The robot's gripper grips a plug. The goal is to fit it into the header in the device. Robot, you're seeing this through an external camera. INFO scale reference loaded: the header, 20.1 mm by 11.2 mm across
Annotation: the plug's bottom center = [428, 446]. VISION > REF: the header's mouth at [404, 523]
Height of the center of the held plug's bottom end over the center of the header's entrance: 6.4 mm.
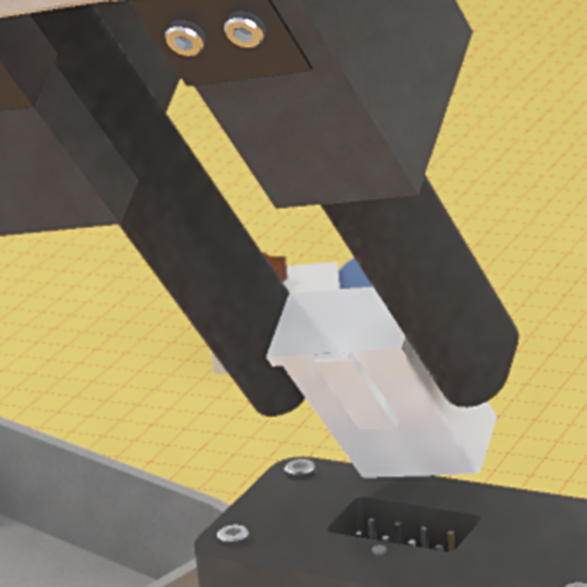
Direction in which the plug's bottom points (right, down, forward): [0.44, 0.58, 0.68]
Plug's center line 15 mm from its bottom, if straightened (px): [422, 353]
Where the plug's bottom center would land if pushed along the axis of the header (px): [431, 485]

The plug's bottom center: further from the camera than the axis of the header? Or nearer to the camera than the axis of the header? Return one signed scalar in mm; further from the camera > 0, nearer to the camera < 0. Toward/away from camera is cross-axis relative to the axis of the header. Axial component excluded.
11

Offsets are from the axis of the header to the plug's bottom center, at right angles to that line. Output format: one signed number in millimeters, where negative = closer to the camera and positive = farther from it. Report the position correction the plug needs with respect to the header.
-11

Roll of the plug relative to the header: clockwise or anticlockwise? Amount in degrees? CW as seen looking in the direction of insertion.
Anticlockwise, 2.5°

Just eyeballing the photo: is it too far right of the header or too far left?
It's too far right.

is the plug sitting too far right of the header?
yes

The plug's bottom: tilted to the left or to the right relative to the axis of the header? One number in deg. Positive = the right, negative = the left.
20.9

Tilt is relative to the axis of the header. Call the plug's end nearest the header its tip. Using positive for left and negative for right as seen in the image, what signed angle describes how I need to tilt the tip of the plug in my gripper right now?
20.9°

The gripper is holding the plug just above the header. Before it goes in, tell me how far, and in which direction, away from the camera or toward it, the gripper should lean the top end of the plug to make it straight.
21.7 degrees, away from the camera

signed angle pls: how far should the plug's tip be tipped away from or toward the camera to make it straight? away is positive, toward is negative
-21.7°
